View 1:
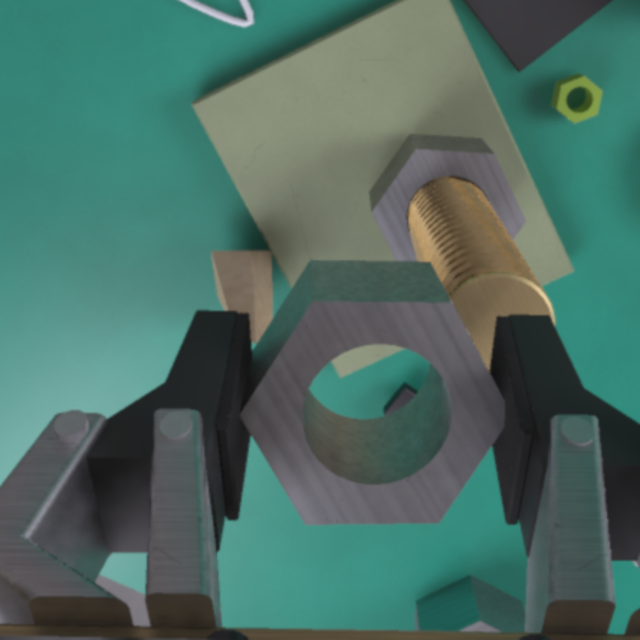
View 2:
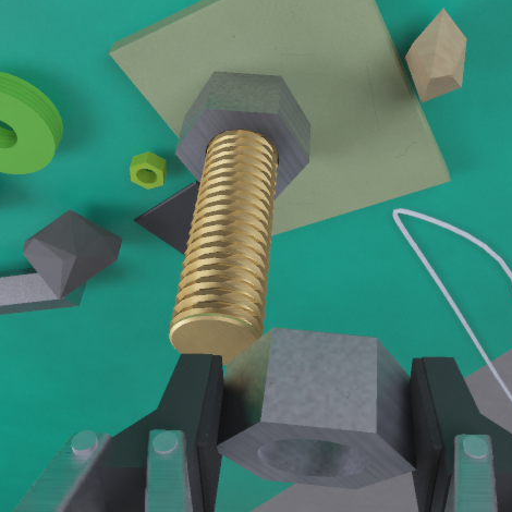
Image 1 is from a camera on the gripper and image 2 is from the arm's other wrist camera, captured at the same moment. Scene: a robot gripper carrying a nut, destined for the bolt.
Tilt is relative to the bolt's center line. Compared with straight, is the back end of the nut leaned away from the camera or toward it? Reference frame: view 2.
Away from the camera
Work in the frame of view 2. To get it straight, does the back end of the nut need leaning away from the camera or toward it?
Toward the camera
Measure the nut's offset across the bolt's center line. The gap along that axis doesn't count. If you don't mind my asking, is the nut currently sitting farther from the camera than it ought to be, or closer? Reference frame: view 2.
closer
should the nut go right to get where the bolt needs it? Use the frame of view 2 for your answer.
no
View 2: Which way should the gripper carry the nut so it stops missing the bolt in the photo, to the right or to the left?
It should carry it to the left.
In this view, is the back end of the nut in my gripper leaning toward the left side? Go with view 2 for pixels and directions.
Yes
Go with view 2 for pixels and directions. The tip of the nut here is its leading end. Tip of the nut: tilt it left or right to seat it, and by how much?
Left by 3°
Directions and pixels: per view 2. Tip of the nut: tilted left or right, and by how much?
Right by 3°
